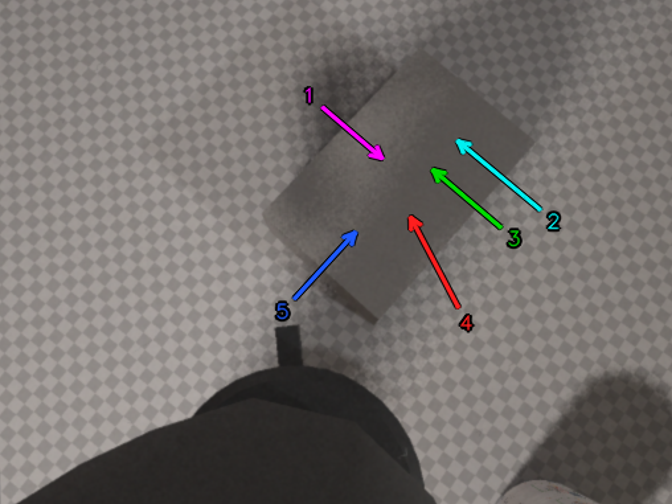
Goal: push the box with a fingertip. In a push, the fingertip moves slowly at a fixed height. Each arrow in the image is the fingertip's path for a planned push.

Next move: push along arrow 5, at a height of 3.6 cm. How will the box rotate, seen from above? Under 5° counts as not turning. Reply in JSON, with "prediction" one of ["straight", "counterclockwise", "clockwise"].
{"prediction": "straight"}
